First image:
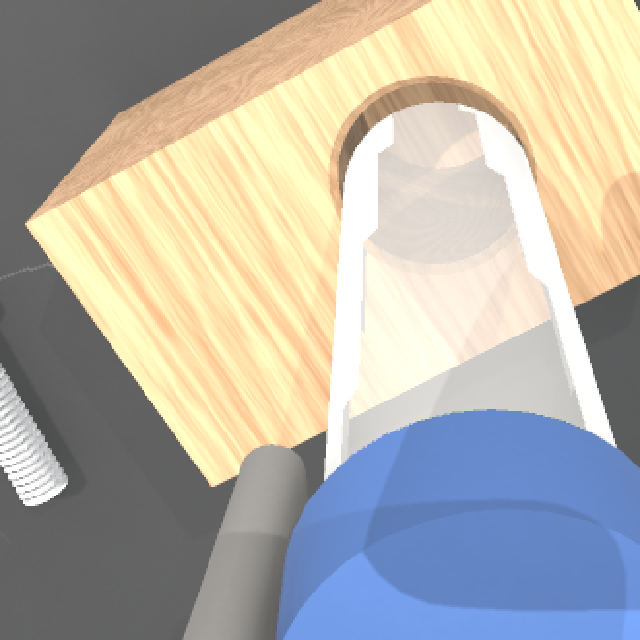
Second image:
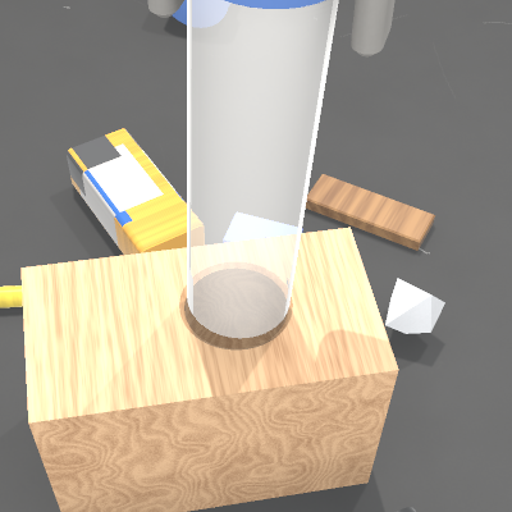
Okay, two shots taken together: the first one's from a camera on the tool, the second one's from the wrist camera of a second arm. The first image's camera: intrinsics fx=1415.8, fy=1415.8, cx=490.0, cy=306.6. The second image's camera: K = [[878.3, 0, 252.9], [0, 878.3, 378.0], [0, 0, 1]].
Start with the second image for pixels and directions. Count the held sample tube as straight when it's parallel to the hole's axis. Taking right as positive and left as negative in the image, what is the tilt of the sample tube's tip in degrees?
-2°
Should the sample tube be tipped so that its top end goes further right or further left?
left
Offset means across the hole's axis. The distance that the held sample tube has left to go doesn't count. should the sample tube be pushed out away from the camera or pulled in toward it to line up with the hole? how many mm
pushed out away from the camera, 1 mm
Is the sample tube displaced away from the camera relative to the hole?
No
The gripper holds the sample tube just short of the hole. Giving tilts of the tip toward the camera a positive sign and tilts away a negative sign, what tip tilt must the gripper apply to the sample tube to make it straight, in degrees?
+2°
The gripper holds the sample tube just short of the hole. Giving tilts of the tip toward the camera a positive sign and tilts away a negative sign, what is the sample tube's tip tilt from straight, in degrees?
-2°
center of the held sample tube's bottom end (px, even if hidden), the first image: (438, 191)
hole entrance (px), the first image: (432, 178)
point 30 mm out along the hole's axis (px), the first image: (428, 251)
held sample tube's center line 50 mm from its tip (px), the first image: (456, 341)
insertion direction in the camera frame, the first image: [-0.02, -0.39, 0.92]
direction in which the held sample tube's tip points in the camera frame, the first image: [-0.07, -0.41, 0.91]
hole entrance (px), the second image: (236, 304)
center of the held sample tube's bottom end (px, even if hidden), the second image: (238, 298)
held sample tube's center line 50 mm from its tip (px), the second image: (249, 154)
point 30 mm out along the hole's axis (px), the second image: (236, 224)
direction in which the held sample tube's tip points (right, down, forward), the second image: [-0.06, 0.54, 0.84]
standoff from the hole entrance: 4 mm
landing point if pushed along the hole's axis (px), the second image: (238, 307)
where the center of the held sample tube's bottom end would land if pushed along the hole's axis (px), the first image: (439, 183)
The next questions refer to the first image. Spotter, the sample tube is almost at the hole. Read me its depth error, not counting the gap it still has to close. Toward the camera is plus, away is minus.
-1 mm
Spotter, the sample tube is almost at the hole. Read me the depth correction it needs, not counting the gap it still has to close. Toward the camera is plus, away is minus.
+1 mm
